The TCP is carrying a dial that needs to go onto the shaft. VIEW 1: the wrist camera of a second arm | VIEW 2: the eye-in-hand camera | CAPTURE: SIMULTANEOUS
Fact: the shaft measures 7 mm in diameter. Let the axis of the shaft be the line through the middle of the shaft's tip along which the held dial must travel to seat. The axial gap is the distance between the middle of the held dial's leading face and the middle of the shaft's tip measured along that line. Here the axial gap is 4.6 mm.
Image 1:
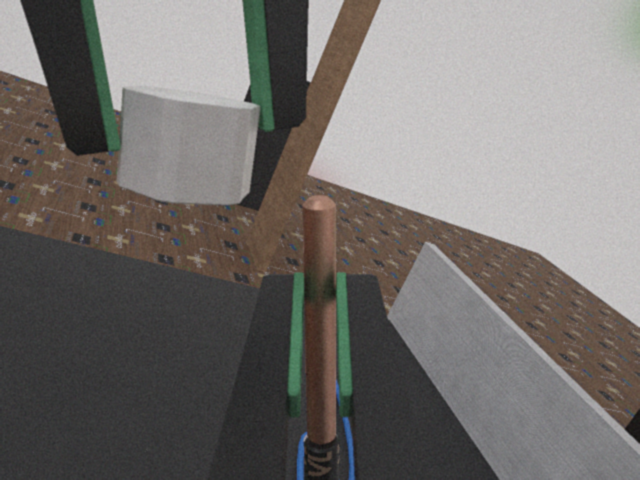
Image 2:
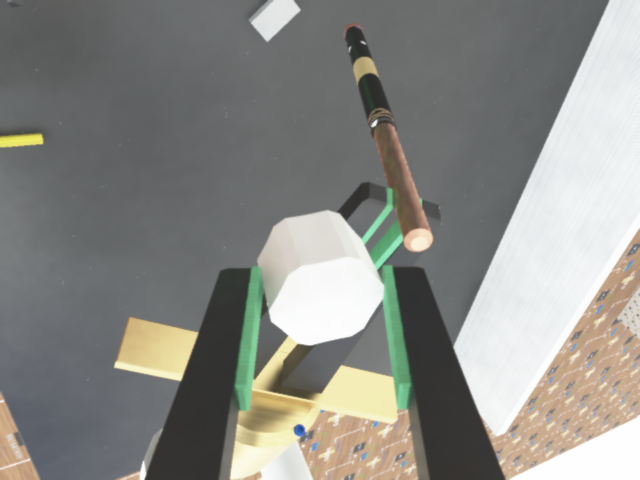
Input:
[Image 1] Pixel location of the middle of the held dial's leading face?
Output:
(185,188)

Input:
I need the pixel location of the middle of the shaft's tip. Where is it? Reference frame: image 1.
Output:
(319,198)

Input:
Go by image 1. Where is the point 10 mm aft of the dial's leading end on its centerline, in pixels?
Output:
(190,136)

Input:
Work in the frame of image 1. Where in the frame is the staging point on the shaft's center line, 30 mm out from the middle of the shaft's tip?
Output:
(317,44)

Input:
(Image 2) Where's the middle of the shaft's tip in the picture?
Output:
(419,243)

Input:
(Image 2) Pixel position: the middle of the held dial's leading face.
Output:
(310,253)

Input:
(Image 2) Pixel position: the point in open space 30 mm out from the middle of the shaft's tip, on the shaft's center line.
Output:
(448,335)

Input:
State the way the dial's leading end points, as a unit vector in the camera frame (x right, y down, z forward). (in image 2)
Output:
[-0.23, -0.59, 0.78]

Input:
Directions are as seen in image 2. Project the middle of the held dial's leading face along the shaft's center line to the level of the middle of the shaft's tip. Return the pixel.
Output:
(309,241)

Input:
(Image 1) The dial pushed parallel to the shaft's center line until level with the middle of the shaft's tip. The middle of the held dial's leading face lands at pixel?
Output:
(187,211)

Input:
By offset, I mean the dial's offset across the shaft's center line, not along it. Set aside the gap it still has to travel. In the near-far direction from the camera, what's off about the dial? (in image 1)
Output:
It's too near the camera.

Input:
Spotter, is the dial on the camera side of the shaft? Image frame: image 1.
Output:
Yes

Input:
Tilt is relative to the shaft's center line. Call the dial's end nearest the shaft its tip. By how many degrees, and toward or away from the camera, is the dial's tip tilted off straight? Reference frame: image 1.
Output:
2.8 degrees, toward the camera.

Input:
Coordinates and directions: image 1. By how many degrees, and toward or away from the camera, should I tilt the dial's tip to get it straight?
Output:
2.8 degrees, away from the camera.
